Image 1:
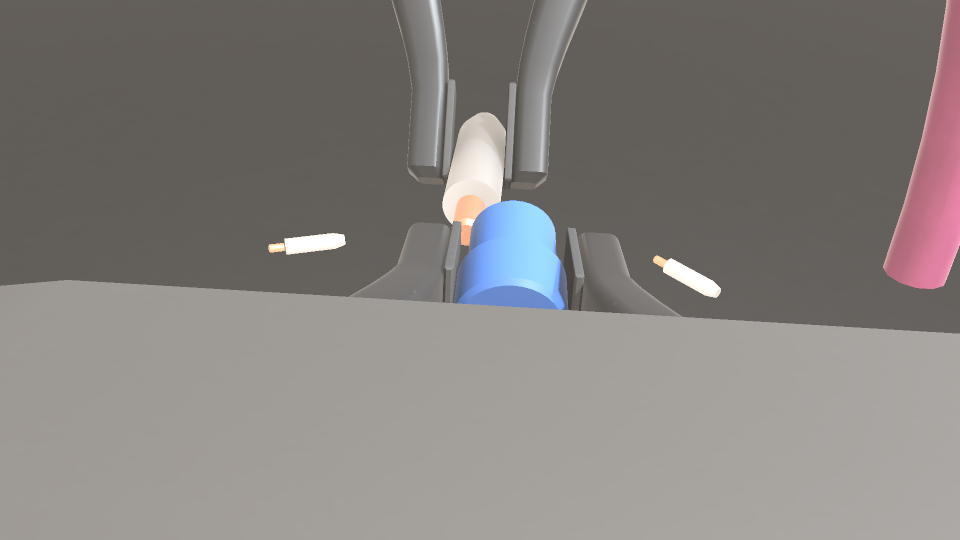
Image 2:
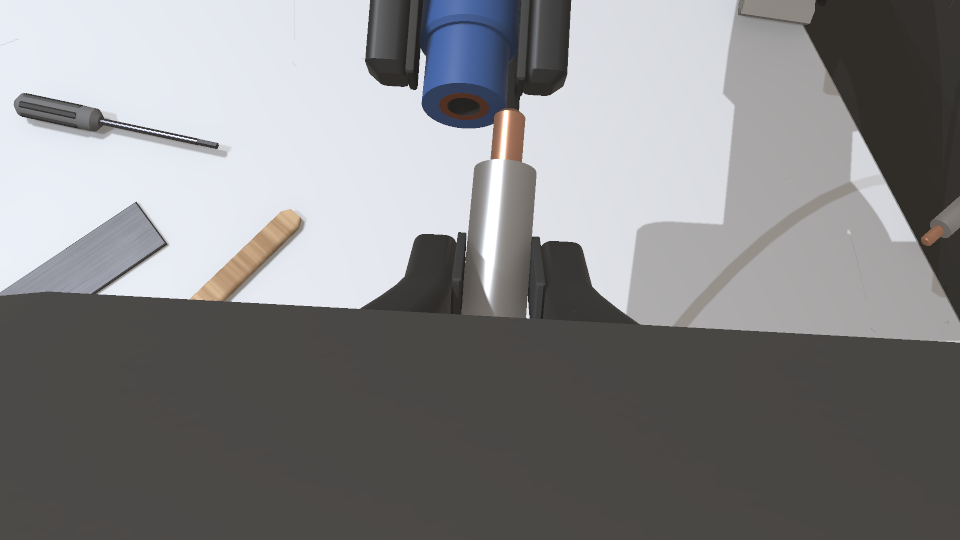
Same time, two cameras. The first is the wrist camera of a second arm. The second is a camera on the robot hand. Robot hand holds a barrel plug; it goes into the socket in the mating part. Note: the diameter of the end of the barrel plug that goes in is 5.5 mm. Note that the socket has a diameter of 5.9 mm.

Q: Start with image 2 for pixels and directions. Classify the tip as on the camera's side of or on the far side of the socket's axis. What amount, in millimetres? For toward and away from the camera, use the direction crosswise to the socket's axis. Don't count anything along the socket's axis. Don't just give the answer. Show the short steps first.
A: Image 2: tip at [510, 113], socket at [463, 106]
Image 1: tip at [466, 234], socket at [512, 236]
Let g be the gap along the axis, d the offset away from image 2's camera, and s the offset to the right in image 2
s ≈ 8.2 mm
In image 2 it looks 0.4 mm out along the axis: 0.85 g + 0.52 d - 0.02 s = 0.4
In image 1 it looks 0.1 mm out along the axis: 0.58 g - 0.82 d + 0.02 s = 0.1
Solving: g = 0.4 mm, d = 0.4 mm
=> 0.4 mm to the far side

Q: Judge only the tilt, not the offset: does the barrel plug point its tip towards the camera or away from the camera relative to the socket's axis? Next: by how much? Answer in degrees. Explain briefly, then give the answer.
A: Tip at [510, 113]
30 mm back along its center line: [496, 277]
If it were straight, that would be at [501, 272]
The difference has a component of 6.6 px away from the camera
At about 2.11 px/mm, that's 6.6 / 2.11 = 3.1 mm
Its back end leans asin(3.1 / 30) = 6° that way, so its tip points towards the camera
=> 6° towards

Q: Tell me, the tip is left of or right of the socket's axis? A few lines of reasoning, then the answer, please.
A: Tip at [510, 113], socket at [463, 106]
Gap along the axis ≈ 0.4 mm
Pushed straight in, it lands at [510, 111]
Its miss has a component of 46.6 px right
Scale that way ≈ 5.67 px/mm
Offset = 46.6 / 5.67 = 8.2 mm
=> Right

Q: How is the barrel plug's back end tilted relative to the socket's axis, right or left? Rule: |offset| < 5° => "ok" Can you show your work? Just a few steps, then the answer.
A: Tip at [510, 113]
30 mm back along its center line: [496, 277]
If it were straight, that would be at [501, 272]
The difference has a component of 4.2 px left
At about 6.04 px/mm, that's 4.2 / 6.04 = 0.7 mm
Its back end leans asin(0.7 / 30) = 1° that way, so its tip points right
=> ok
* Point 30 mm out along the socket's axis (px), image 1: [515, 151]
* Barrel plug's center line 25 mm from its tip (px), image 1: [476, 174]
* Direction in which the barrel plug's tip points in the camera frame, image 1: [-0.07, 0.52, -0.85]
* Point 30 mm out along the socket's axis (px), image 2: [451, 265]
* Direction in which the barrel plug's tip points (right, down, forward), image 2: [0.09, -0.96, 0.25]
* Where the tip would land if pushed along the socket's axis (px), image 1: [466, 235]

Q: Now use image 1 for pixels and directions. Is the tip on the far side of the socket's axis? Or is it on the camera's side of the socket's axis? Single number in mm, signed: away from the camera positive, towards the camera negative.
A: 0.5

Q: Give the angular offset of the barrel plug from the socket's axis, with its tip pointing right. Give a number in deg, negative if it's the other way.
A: -1
